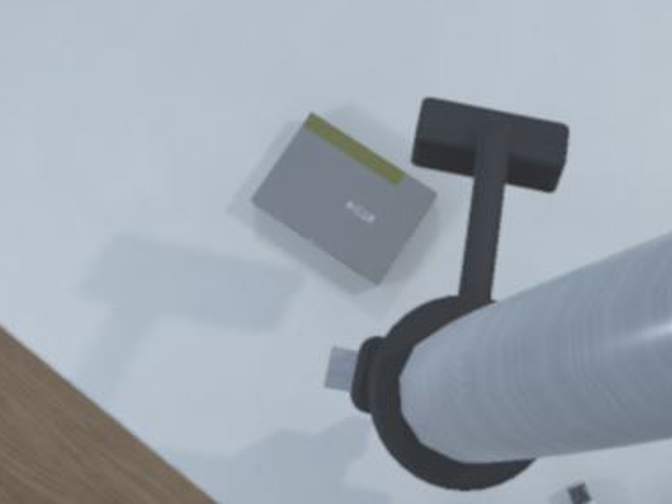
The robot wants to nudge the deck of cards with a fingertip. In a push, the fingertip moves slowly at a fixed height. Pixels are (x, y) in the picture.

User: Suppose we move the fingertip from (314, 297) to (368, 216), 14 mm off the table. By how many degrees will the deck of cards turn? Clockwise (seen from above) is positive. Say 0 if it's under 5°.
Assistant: -32
